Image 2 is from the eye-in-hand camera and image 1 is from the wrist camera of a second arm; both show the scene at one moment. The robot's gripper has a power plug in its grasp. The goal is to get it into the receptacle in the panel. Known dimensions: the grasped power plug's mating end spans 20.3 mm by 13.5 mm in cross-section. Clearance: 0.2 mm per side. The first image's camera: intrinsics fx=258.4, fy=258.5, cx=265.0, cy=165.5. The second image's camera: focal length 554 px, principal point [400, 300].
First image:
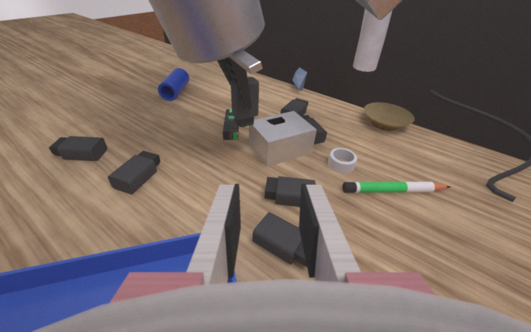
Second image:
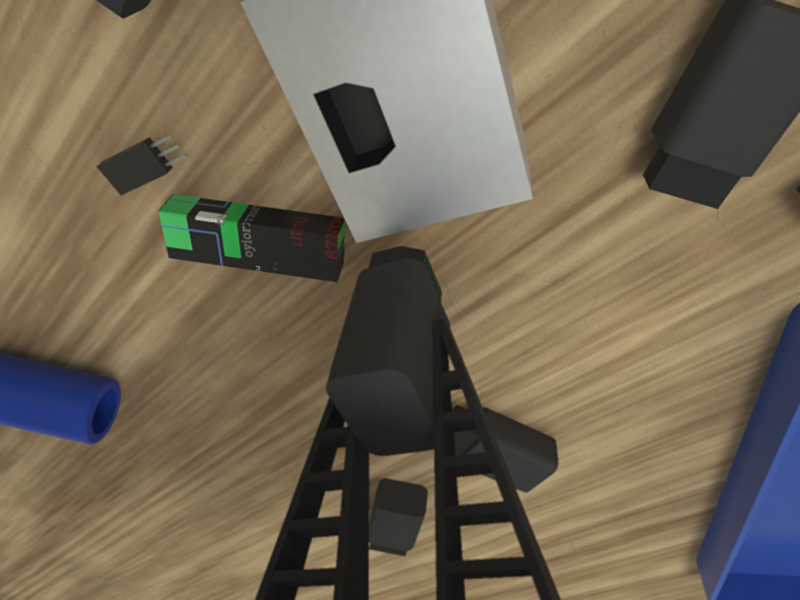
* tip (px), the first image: [245, 123]
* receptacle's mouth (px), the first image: [276, 121]
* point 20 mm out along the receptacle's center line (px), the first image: [278, 105]
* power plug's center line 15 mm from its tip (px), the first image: [245, 110]
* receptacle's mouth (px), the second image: [357, 127]
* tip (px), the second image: [410, 276]
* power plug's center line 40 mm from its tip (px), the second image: [389, 389]
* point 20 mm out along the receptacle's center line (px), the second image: [340, 164]
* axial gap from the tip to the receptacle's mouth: 6.4 mm
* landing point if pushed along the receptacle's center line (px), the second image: [412, 262]
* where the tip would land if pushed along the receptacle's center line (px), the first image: [245, 128]
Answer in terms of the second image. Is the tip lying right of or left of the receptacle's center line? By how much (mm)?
right, 22.8 mm
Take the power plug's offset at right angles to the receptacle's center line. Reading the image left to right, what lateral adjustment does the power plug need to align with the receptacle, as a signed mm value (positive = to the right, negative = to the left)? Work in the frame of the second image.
-22.8 mm
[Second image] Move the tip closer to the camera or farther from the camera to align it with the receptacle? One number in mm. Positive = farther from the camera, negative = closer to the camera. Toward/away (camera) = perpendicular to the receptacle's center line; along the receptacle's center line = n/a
-33.5
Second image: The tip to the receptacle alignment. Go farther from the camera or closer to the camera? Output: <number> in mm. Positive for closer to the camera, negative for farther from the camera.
33.5
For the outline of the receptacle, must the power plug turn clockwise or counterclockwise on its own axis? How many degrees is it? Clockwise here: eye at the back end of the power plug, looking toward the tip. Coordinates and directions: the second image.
clockwise, 0.9 degrees
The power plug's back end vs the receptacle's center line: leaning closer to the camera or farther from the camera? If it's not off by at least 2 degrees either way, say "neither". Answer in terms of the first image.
neither
